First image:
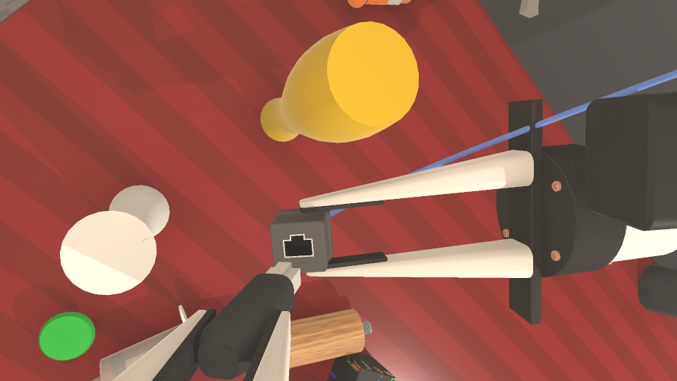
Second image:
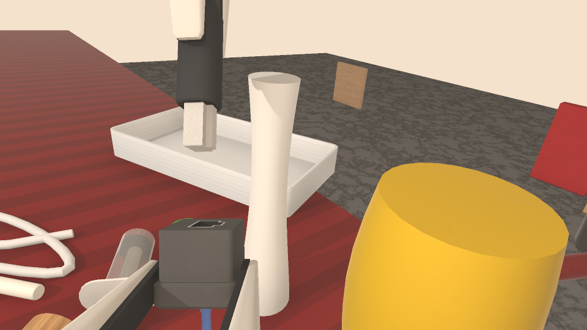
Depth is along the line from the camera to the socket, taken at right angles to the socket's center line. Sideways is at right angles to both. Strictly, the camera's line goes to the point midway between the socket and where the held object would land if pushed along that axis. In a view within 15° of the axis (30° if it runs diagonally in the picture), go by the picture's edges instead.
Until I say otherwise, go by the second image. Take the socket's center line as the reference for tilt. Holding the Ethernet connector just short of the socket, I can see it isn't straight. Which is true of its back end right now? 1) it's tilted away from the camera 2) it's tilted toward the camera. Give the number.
1

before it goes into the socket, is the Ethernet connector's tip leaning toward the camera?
yes

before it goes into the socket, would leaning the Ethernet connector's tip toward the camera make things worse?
yes

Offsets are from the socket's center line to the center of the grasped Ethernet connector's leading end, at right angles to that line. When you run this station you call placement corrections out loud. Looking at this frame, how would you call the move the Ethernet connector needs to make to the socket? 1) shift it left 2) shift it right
2

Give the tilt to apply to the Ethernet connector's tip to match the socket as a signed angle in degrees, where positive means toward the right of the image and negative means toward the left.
+2°

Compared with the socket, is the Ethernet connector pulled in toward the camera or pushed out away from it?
Pushed out
